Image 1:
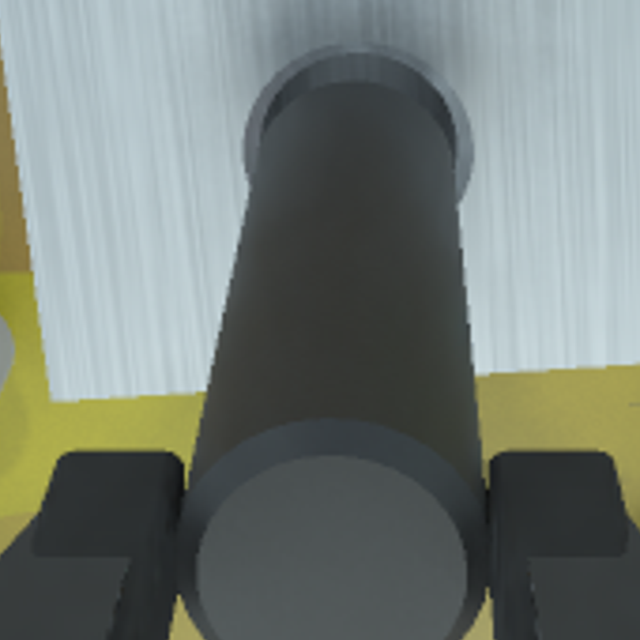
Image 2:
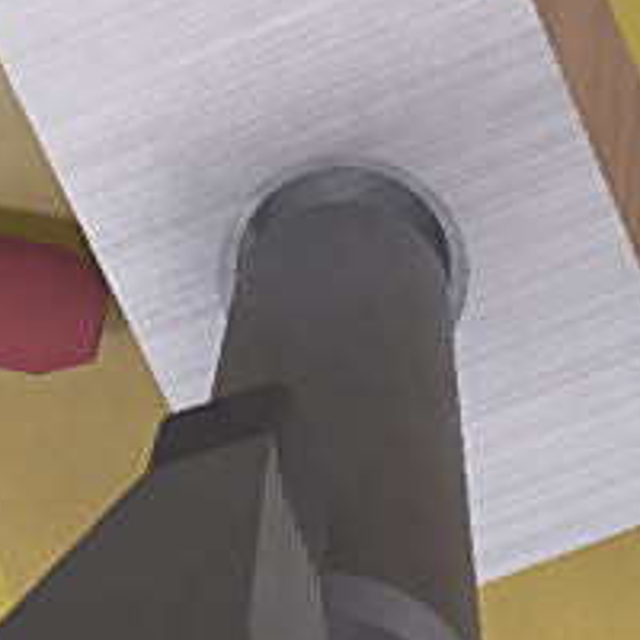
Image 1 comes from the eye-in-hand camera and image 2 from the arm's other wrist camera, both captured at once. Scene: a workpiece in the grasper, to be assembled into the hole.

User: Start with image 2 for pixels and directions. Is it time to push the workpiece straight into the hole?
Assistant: Yes. It's lined up and straight, so slide it straight in.

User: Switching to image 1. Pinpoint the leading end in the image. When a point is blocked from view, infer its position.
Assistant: [355, 170]

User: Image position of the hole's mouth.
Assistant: [358, 152]

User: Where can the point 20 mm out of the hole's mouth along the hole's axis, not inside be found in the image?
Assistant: [355, 210]

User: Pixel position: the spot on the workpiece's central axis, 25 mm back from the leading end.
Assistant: [350, 249]

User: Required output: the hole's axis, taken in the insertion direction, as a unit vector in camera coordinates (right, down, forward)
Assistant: [0.00, -0.29, 0.96]

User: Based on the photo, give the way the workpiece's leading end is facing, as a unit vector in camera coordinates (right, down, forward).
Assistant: [0.00, -0.29, 0.96]

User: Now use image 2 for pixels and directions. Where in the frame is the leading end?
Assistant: [341, 299]

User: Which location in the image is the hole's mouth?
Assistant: [343, 275]

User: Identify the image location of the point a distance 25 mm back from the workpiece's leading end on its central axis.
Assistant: [336, 385]

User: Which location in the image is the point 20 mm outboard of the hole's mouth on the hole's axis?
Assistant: [339, 338]

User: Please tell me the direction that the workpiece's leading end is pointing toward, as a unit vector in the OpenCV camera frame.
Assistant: [0.00, -0.29, 0.96]

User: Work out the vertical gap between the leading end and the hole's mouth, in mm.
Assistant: 6.9

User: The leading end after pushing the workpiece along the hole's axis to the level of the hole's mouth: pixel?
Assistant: [343, 278]

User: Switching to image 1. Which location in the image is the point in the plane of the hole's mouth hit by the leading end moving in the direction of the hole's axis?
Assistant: [356, 151]

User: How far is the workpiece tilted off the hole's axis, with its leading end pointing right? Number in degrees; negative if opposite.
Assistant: 0.0
